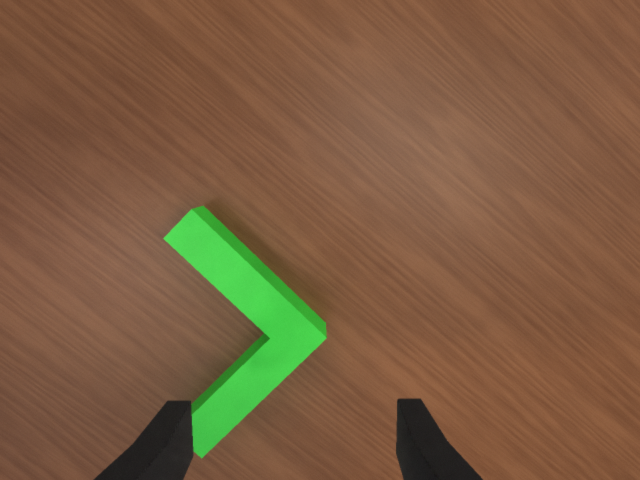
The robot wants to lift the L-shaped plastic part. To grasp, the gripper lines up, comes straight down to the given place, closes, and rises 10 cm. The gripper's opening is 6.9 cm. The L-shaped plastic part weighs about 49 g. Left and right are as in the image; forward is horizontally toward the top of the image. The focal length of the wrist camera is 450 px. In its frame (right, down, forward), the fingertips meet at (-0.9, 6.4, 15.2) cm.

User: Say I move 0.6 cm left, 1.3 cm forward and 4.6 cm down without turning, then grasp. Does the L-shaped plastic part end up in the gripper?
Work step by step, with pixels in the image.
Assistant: Open fingertips: (206, 341) and (365, 340)
Their height above the table: 2.7 cm
Way in: clear.
Between the pads: nothing. They close 0.6 cm short of it.
Answer: No.

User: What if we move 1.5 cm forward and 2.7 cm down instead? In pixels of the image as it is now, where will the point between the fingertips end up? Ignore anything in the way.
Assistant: (297, 353)

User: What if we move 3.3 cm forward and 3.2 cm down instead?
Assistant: (297, 305)

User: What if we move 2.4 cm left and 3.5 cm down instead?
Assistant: (241, 381)

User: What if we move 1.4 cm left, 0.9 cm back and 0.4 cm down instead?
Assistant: (254, 444)
